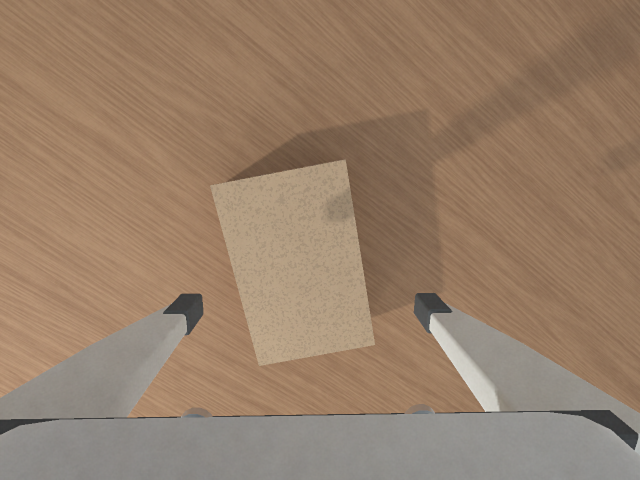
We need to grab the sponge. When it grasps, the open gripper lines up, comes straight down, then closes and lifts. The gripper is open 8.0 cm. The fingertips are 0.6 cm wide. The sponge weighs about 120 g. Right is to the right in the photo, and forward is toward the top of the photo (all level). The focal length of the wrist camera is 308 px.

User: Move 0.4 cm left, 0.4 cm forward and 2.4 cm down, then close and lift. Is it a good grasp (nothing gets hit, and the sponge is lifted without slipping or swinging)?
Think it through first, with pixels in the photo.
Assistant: Open fingertips: [211, 272] and [389, 272]
Their height above the table: 3.6 cm
Way in: clear.
Between the pads: nothing. They close 0.9 cm short of it.
Answer: No.

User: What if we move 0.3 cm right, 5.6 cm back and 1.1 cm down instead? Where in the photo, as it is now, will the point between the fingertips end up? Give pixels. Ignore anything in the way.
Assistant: [317, 404]

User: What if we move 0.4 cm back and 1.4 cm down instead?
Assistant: [309, 297]

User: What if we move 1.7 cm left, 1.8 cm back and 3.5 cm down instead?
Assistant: [275, 305]

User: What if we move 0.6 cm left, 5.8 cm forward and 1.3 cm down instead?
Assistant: [293, 145]

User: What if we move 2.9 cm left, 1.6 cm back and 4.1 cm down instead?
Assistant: [254, 297]

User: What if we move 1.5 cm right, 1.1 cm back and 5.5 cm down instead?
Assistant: [336, 278]

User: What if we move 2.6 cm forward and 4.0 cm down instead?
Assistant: [309, 217]
